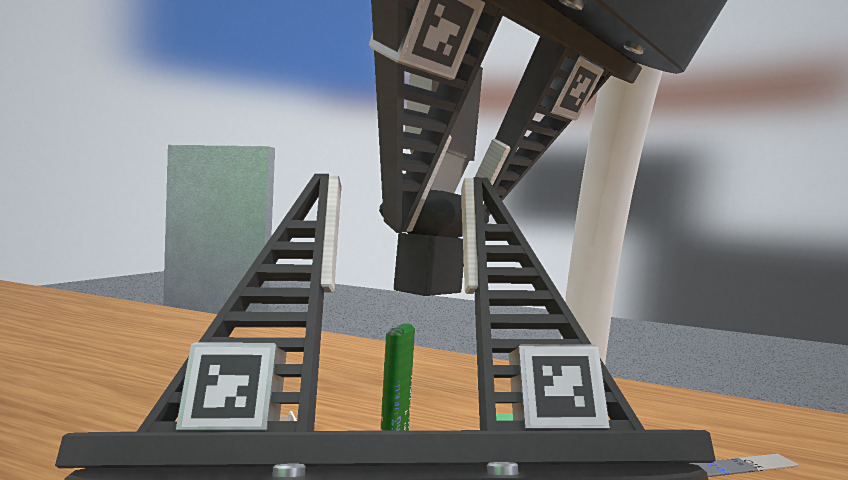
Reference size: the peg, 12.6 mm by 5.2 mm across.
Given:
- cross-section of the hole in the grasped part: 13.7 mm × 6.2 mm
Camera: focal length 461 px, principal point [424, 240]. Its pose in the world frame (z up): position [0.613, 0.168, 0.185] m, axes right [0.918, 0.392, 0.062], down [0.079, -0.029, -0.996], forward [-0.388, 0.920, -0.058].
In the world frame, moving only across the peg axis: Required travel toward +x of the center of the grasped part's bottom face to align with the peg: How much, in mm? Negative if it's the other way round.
-7.3
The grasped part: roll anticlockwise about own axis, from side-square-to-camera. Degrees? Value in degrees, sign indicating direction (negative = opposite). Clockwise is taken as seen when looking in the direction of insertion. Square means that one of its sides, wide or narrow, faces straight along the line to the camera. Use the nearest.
-35
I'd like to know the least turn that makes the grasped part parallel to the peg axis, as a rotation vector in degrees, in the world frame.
[3, -1, 0]
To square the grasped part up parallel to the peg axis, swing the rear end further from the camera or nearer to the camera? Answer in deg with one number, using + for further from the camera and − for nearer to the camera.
-3
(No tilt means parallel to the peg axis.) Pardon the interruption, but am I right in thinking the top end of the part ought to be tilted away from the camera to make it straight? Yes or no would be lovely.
No
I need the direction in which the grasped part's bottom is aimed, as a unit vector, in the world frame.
[-0.01, -0.05, -1.00]
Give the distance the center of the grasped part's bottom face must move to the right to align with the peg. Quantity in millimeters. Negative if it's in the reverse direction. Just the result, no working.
-7.4
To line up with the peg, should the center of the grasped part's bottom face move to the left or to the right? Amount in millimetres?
7.4 mm left
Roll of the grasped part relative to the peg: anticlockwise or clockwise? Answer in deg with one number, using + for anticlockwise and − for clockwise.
-11
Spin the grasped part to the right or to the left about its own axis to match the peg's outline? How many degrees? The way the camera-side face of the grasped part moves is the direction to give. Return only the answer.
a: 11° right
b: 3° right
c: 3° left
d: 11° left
a
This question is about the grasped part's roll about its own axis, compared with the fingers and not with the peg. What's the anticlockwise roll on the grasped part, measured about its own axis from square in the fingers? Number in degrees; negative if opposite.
7
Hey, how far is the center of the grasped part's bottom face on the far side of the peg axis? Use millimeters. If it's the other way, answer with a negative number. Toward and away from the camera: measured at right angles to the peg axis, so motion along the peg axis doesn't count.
-1.3
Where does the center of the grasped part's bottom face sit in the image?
[428, 291]
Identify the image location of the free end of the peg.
[401, 326]
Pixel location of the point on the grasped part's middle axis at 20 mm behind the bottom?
[434, 224]
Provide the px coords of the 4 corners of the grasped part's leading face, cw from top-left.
[391, 290], [430, 287], [462, 292], [425, 296]
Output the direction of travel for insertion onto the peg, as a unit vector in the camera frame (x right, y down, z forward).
[-0.06, 1.00, 0.06]
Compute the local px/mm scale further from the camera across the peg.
0.8
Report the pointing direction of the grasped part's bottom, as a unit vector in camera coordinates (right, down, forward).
[-0.09, 1.00, 0.01]
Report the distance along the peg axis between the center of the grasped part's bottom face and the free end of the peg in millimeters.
11.4 mm
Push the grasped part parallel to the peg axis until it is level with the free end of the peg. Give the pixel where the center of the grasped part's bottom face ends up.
[425, 329]
